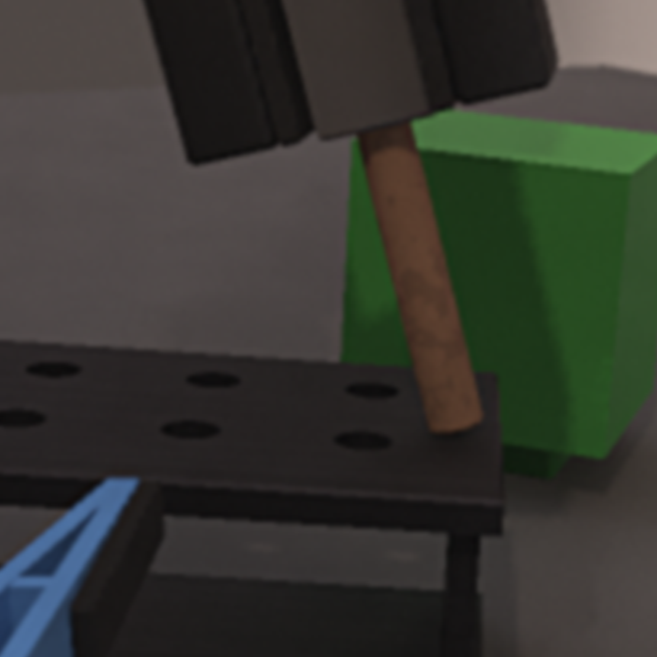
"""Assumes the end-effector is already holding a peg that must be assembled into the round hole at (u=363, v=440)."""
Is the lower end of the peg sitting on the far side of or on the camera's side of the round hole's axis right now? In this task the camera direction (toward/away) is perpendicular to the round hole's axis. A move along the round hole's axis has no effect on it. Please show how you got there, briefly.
Tip at (456, 425), round hole at (363, 440)
Gap along the axis ≈ 0.9 mm
Pushed straight in, it lands at (456, 433)
Its miss has a component of 12.9 px away from the camera
Scale that way ≈ 2.9 px/mm
Offset = 12.9 / 2.9 = 4.4 mm
Answer: Far side

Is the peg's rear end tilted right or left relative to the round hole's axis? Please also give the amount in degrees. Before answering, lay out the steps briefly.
Tip at (456, 425)
30 mm back along its center line: (391, 162)
If it were straight, that would be at (475, 157)
The difference has a component of 83.6 px left
At about 9.4 px/mm, that's 83.6 / 9.4 = 8.9 mm
Its rear end leans asin(8.9 / 30) = 17° that way, so its tip points right
Answer: Left, 17°

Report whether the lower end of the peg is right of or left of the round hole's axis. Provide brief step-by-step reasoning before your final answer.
Tip at (456, 425), round hole at (363, 440)
Gap along the axis ≈ 0.9 mm
Pushed straight in, it lands at (456, 433)
Its miss has a component of 92.1 px right
Scale that way ≈ 9.14 px/mm
Offset = 92.1 / 9.14 = 10.1 mm
Answer: Right

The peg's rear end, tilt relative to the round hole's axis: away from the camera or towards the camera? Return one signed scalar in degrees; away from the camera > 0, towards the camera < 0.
3
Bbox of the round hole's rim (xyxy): [333, 431, 393, 450]
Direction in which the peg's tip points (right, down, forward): [0.22, 0.94, 0.25]
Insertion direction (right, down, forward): [-0.08, 0.96, 0.28]
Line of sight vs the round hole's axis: 71°
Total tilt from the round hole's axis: 17°
